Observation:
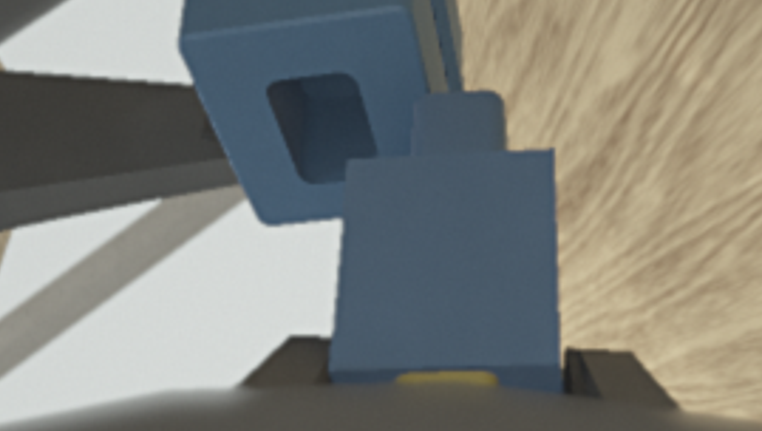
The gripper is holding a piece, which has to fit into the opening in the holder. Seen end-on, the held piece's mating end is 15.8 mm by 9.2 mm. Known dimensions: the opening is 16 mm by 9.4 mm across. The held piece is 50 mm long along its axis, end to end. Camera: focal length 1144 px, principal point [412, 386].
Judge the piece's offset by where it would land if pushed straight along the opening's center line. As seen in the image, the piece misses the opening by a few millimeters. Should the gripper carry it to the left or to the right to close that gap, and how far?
To the left, 14.5 mm
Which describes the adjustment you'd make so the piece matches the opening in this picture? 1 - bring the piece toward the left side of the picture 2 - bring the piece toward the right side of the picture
1
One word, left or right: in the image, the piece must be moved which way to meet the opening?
left
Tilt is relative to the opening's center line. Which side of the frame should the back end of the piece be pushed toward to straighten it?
Right
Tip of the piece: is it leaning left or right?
Right.
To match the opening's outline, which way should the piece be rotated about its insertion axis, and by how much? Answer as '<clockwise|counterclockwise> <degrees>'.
counterclockwise 3
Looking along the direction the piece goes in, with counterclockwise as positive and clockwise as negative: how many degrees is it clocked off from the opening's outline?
-3°
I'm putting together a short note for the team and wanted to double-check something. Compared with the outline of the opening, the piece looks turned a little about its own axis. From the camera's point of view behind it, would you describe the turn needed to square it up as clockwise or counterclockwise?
Counterclockwise
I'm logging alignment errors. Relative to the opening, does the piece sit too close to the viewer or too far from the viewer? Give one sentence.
It sits too far from the viewer.
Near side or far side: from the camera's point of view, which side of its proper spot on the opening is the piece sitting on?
Far side
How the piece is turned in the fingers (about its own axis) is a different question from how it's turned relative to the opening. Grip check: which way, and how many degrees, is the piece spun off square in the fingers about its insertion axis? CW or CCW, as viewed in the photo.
CCW 7°
